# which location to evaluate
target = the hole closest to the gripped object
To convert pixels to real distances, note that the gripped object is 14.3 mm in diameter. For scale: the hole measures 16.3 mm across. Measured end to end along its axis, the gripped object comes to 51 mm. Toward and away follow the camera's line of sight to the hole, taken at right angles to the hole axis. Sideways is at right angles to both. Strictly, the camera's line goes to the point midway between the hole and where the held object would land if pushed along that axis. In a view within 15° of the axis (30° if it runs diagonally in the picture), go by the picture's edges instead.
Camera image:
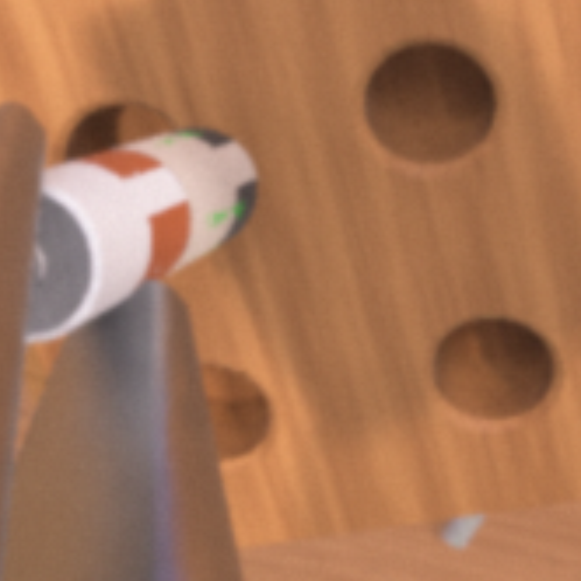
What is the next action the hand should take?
Swing the gripped object's rear end 15 degrees right and 14 degrees away from the camera, pivoting on its leading end. Shift the gripped object 9.3 mm left and 6.9 mm away from the camera. Then guide it straight in.
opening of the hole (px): (125, 167)
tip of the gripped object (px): (200, 186)
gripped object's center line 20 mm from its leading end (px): (142, 211)
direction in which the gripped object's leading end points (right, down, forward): [0.22, -0.12, 0.97]
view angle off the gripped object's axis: 19 degrees
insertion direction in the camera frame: [0.09, -0.44, 0.89]
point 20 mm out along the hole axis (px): (87, 243)
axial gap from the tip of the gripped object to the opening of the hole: 9.4 mm
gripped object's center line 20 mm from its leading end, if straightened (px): (168, 270)
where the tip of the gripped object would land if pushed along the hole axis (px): (213, 152)
